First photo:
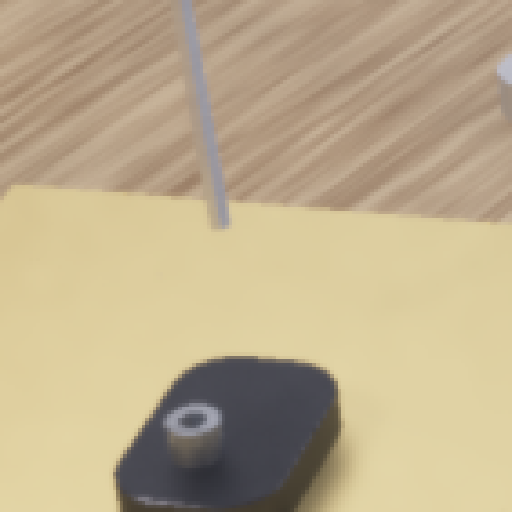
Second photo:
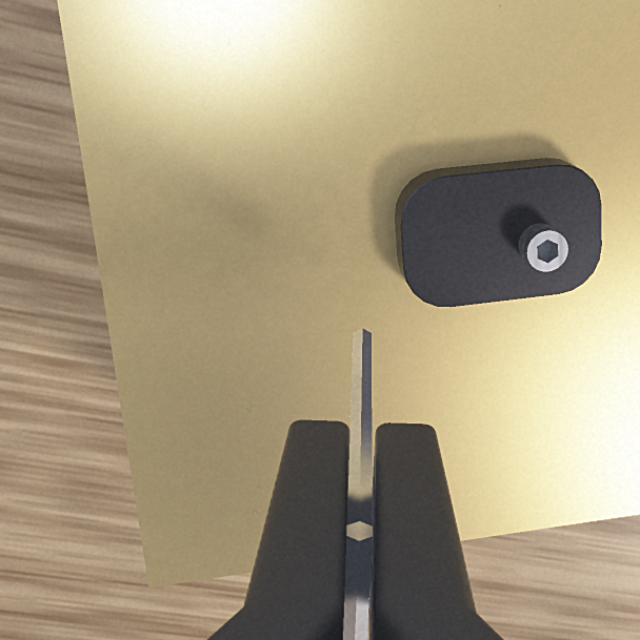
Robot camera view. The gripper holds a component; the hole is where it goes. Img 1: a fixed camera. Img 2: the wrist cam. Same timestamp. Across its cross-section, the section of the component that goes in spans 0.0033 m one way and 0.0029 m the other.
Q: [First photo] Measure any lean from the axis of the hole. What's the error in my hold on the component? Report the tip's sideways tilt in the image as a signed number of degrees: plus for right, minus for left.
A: 2°
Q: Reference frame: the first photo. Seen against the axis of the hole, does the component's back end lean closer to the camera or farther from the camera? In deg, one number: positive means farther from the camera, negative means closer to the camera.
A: 11
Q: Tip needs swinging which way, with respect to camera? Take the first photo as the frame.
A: Away from the camera.
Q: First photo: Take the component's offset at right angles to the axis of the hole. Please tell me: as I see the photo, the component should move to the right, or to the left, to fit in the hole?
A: To the left
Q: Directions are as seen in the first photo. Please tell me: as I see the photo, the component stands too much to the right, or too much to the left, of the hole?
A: Too much to the right
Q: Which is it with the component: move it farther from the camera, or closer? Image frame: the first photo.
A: Move it closer to the camera, 33 mm.
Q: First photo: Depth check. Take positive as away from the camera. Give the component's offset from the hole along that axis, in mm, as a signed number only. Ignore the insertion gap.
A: +33
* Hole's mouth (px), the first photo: x=192, y=420
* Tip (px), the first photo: x=220, y=227
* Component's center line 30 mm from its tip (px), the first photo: x=183, y=17
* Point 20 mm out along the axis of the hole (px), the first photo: x=173, y=285
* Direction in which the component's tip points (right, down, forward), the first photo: [0.16, 0.96, 0.23]
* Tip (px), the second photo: x=362, y=336
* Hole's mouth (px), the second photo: x=547, y=251
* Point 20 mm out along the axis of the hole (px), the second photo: x=590, y=288
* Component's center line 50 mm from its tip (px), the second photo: x=358, y=552
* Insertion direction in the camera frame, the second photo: [-0.16, -0.27, 0.95]
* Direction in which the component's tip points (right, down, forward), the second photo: [-0.01, -0.39, 0.92]
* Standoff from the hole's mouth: 9 mm
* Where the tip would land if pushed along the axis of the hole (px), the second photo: x=354, y=317
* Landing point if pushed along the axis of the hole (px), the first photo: x=228, y=283
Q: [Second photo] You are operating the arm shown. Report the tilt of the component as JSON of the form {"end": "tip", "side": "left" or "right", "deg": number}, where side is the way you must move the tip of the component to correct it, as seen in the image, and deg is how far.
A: {"end": "tip", "side": "left", "deg": 8}
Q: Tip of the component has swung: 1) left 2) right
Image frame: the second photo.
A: 2
